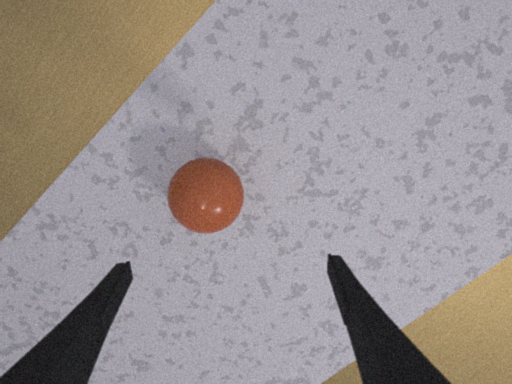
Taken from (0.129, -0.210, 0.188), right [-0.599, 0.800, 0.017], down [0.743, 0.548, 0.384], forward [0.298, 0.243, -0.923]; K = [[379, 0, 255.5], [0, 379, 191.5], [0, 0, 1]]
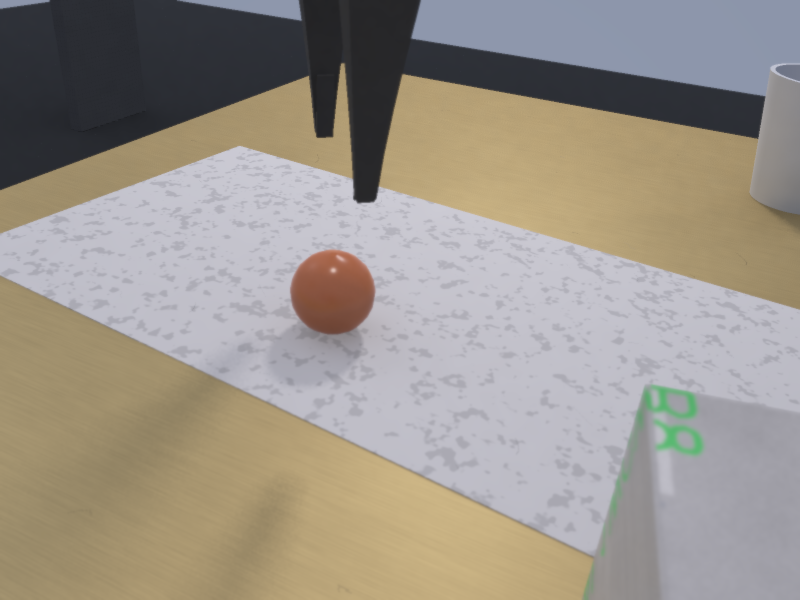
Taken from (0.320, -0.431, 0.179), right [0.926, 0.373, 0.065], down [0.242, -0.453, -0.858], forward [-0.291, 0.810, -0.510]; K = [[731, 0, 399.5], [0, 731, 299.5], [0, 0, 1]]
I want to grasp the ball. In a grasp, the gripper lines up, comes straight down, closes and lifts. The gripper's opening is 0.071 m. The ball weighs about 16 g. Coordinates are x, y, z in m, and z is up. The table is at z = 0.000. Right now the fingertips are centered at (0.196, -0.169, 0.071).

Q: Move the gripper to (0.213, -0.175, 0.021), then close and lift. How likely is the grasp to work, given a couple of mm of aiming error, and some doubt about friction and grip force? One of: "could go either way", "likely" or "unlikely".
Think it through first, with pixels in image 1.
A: Open fingertips: (133, 229) and (276, 224)
Their height above the table: 0.021 m
Way in: clear.
The fingers overlap it by 0.012 m from their tips.
They meet a corner or a slope.
That's too steep for friction to hold.
Answer: unlikely

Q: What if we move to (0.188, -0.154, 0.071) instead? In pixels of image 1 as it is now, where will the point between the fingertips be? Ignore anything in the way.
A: (274, 272)

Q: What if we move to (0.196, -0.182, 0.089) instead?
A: (193, 278)

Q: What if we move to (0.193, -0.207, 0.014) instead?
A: (172, 154)

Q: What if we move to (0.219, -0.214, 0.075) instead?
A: (81, 255)
